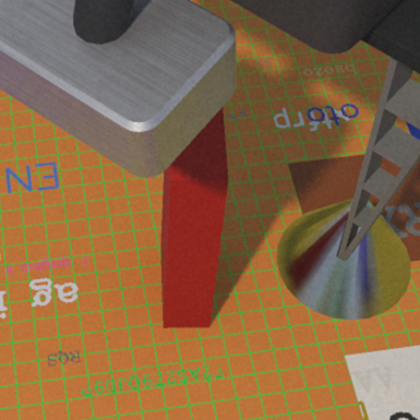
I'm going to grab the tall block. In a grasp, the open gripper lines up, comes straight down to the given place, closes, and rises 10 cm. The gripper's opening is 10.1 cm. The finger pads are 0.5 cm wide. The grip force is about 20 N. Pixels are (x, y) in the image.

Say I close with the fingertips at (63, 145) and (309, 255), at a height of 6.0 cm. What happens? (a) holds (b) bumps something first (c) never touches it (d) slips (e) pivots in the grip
a
